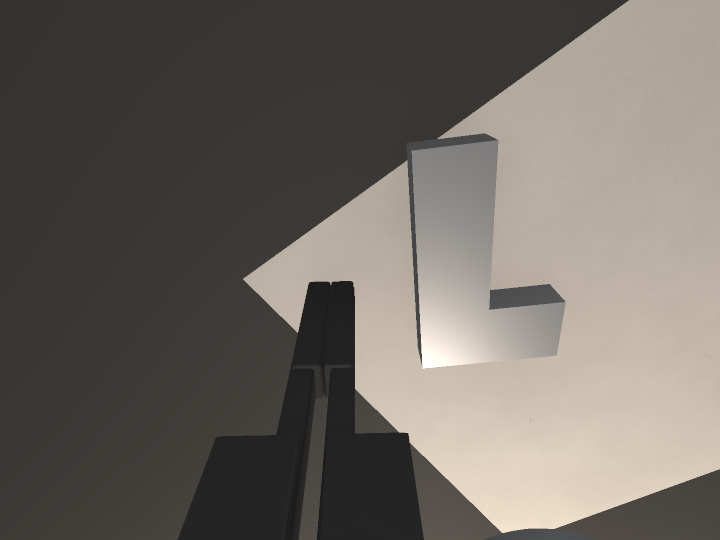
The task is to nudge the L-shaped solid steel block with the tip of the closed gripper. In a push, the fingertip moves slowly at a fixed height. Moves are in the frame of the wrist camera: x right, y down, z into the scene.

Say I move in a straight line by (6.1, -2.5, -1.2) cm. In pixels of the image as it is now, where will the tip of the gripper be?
(512, 224)

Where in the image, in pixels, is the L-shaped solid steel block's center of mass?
(467, 279)

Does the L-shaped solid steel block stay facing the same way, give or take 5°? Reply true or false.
false

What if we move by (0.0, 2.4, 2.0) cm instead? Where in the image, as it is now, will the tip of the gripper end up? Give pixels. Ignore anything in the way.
(335, 348)
